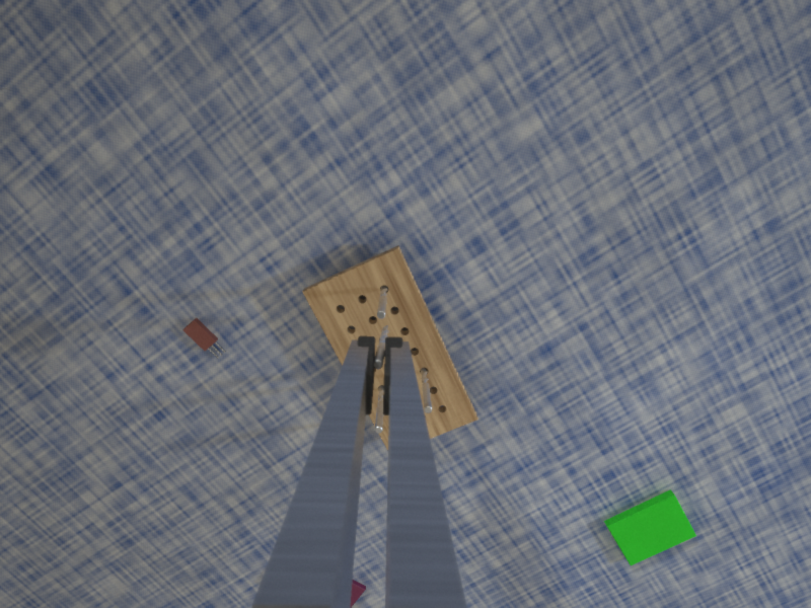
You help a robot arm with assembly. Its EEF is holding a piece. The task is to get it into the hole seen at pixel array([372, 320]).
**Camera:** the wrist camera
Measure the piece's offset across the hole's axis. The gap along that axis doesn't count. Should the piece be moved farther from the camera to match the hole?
Yes
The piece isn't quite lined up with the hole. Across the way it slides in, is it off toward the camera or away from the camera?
toward
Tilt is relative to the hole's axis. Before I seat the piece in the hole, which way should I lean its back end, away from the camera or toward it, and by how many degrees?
Away from the camera, by 6 degrees.
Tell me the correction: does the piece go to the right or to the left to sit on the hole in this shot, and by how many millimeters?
To the left, 7 millimeters
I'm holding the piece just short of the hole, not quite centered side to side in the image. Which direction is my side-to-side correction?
Leftward.
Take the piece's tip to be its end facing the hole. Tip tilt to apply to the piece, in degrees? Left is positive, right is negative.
+2°
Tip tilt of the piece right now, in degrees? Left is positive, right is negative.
-2°
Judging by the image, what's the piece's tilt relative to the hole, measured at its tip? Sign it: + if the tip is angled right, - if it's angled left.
2°
